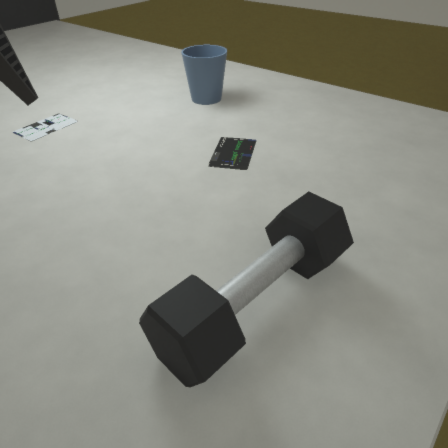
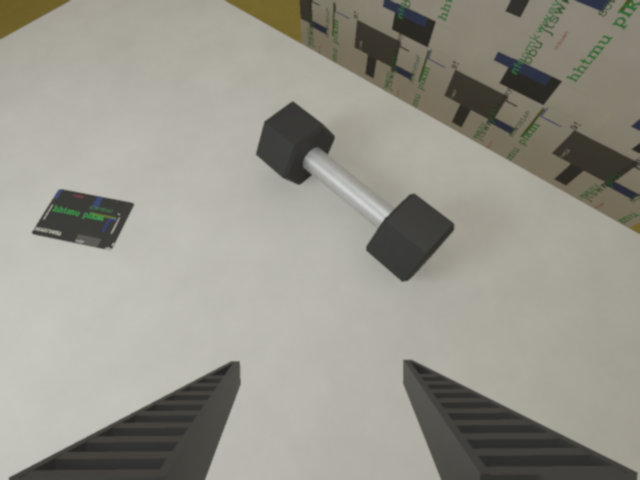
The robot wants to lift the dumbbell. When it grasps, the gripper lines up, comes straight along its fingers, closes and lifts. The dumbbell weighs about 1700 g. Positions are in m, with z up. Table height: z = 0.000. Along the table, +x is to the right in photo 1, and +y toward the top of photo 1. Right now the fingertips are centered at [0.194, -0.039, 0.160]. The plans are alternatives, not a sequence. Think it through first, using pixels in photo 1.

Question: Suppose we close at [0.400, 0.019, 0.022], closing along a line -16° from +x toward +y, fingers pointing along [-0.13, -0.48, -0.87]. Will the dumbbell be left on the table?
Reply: Open fingertips: [260, 216] and [322, 226]
Their height above the table: 0.022 m
Way in: clear.
The fingers overlap it by 0.018 m from their tips.
They meet a corner or a slope.
That's too steep for friction to hold.
Answer: Yes

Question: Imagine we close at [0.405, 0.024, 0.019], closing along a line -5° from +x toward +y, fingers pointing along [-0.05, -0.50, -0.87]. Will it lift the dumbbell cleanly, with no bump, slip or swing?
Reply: Open fingertips: [264, 219] and [325, 221]
Their height above the table: 0.019 m
Way in: clear.
The fingers overlap it by 0.012 m from their tips.
They meet a corner or a slope.
That's too steep for friction to hold.
Answer: No.
